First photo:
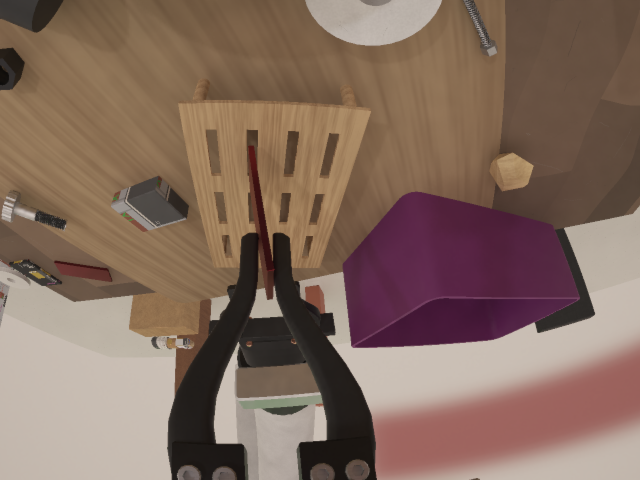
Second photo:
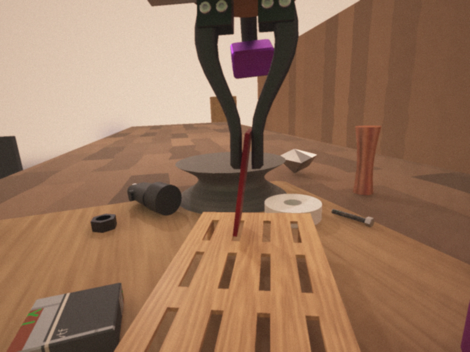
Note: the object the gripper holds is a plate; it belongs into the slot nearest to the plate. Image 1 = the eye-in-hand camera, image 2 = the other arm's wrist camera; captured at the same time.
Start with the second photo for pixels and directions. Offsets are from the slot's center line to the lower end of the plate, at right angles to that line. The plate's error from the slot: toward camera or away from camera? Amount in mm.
Toward camera, 3 mm.
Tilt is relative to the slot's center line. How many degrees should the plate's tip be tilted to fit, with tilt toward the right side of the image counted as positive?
8°
